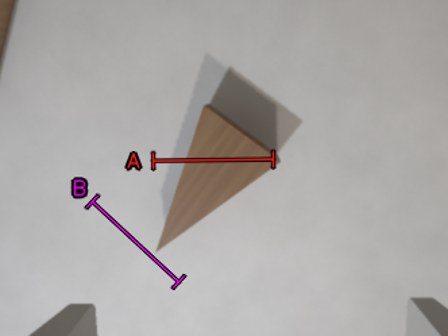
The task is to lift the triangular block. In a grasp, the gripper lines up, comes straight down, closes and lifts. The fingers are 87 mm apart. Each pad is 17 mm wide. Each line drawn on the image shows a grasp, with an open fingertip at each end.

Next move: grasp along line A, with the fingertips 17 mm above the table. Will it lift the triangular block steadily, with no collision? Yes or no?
No
